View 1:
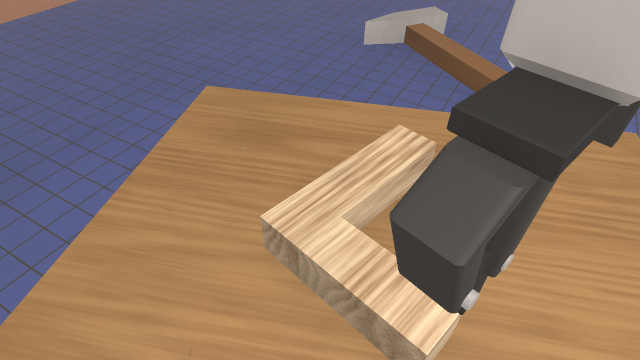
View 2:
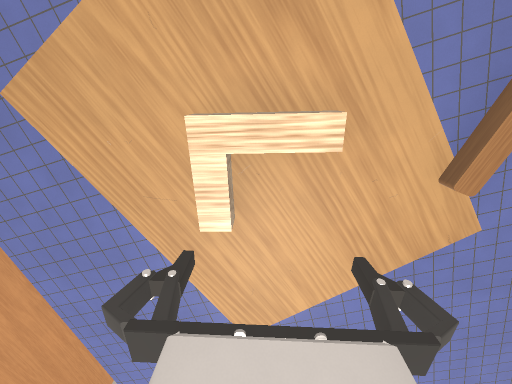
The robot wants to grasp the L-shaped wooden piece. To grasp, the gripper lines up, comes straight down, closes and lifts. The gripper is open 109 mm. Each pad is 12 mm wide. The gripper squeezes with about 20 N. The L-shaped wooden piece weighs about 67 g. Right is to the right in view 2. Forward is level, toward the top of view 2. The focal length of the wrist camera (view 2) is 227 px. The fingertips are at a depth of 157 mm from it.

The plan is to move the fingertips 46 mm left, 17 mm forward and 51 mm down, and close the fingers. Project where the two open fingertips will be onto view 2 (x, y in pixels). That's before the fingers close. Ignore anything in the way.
[156, 203] and [280, 207]

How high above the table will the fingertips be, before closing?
8 mm

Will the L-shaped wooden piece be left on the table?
No

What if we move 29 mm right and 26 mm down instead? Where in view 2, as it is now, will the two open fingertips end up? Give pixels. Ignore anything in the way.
[239, 237] and [378, 242]

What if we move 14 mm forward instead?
[192, 241] and [355, 247]
